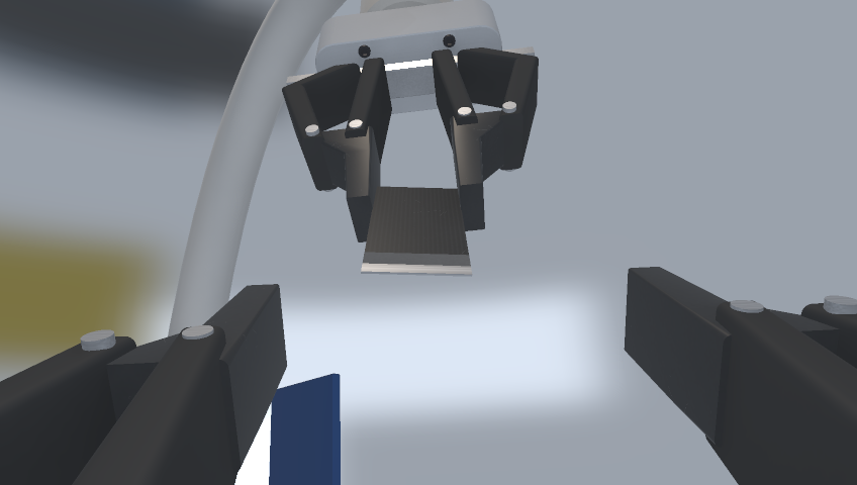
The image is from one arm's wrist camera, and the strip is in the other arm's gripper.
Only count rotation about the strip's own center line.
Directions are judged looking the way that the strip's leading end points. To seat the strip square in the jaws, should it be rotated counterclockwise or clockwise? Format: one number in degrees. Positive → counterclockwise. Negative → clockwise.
-8.6
